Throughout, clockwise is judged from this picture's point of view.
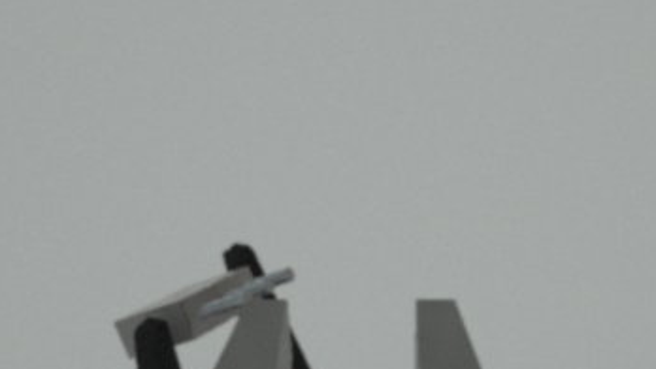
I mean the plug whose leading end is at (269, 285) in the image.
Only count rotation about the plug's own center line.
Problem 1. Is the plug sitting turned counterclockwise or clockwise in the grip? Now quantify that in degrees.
Clockwise, 12.4°
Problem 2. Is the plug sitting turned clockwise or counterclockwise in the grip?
Clockwise
